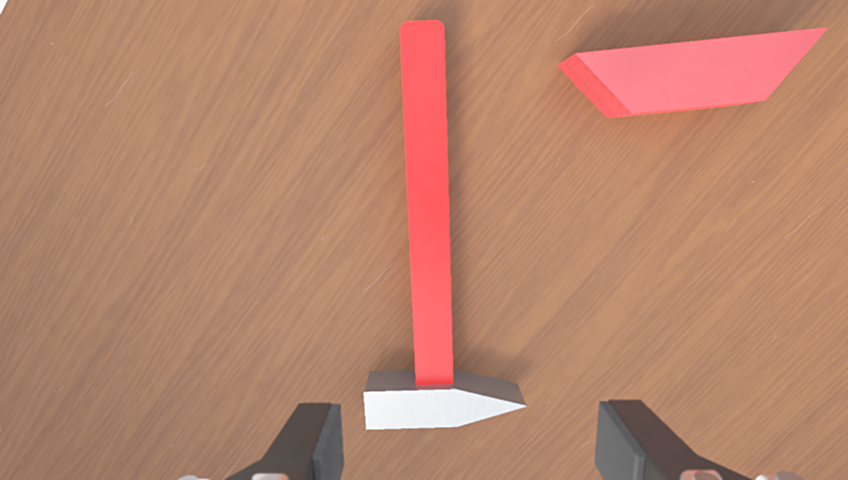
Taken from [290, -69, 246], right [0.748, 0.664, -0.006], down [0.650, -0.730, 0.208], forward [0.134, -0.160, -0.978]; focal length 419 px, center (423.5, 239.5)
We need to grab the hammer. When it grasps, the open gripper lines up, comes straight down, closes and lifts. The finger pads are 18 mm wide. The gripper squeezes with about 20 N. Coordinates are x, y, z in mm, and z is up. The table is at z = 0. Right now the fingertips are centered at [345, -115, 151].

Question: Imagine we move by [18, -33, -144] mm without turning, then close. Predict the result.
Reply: It's held firmly, and lifts cleanly.
